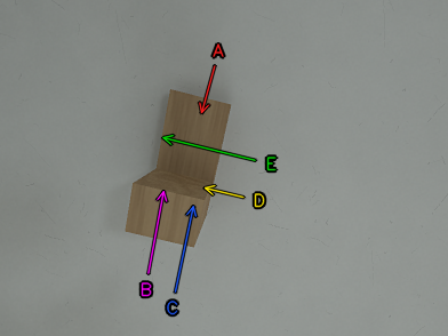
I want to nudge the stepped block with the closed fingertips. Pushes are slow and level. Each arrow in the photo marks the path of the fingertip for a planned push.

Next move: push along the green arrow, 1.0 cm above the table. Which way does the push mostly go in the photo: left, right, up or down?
left

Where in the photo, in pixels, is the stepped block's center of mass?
[181, 180]

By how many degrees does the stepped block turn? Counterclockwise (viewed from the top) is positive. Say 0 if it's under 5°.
54
